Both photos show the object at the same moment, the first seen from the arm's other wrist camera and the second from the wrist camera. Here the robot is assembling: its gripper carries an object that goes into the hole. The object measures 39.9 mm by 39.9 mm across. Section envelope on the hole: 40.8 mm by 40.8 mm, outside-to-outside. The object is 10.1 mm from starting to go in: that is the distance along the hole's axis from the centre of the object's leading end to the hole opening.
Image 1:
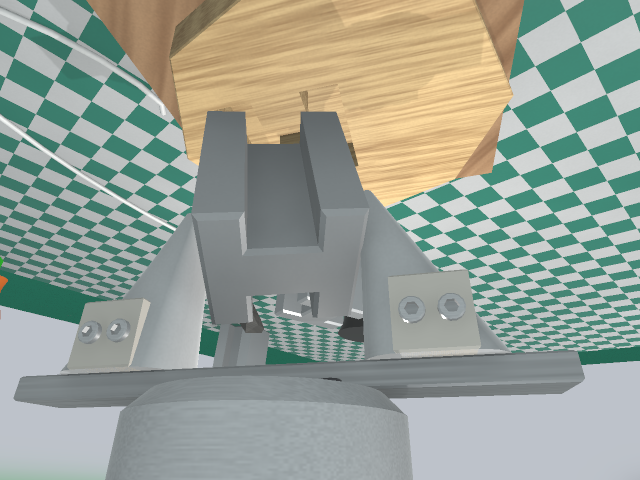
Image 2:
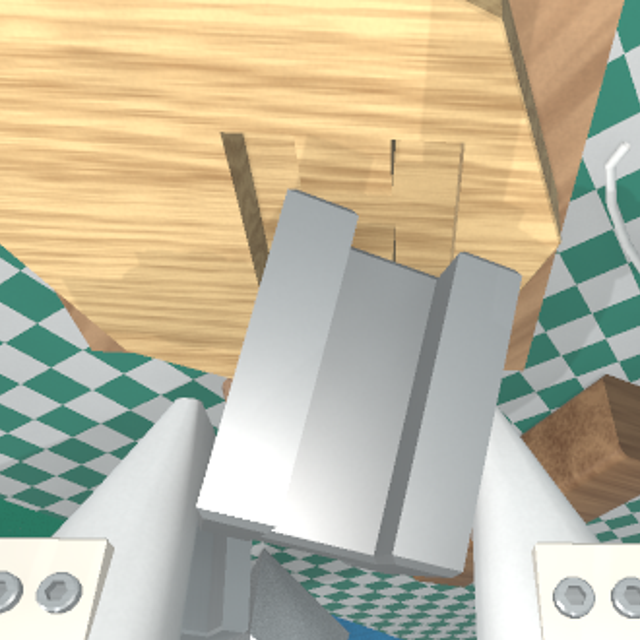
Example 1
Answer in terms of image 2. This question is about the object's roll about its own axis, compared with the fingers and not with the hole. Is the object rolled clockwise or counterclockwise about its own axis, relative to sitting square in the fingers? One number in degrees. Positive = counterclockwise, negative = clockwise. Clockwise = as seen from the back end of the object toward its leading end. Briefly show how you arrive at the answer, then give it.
Across its leading end, its midline runs from (282, 242) to (471, 308)
Square in the fingers, that would run from (282, 256) to (478, 297)
So it's rolled about 16° clockwise
Answer: -16
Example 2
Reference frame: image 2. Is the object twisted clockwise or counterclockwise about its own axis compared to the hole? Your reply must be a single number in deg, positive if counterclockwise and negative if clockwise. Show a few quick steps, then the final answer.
Across its leading end, its midline runs from (282, 242) to (471, 308)
Matched to the hole, that would run from (283, 258) to (479, 295)
So it's rolled about 19° clockwise
Answer: -19
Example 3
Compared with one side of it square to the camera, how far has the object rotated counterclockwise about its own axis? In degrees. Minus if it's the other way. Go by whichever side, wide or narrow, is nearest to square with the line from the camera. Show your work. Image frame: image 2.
Across its leading end, its midline runs from (282, 242) to (471, 308)
Square to the camera, that would run from (281, 249) to (476, 303)
So it's rolled about 9° clockwise
Answer: -9
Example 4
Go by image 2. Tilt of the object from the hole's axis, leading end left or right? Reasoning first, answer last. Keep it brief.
Leading end at (380, 276)
50 mm back along its center line: (315, 539)
If it were straight, that would be at (358, 523)
The difference has a component of 41.2 px left
At about 6.22 px/mm, that's 41.2 / 6.22 = 6.6 mm
Its back end leans asin(6.6 / 50) = 8° that way, so its leading end points right
Answer: Right
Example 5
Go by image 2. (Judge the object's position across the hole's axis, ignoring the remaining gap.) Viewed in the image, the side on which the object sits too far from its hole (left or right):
Right
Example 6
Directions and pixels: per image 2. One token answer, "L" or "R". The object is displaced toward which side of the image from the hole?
R
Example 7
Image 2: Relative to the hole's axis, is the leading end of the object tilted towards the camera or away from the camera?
Towards
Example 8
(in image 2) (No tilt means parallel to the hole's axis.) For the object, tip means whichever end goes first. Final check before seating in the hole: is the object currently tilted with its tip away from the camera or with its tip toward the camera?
It is tilted with its tip 17° toward the camera.
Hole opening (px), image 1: (293, 140)
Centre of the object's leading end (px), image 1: (273, 164)
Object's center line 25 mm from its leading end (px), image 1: (277, 209)
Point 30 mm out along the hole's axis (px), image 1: (293, 211)
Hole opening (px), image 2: (349, 231)
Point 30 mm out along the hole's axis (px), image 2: (334, 357)
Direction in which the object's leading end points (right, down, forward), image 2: [0.21, -0.95, 0.21]
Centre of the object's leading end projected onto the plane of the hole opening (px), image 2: (383, 237)
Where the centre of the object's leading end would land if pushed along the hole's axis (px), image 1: (274, 142)
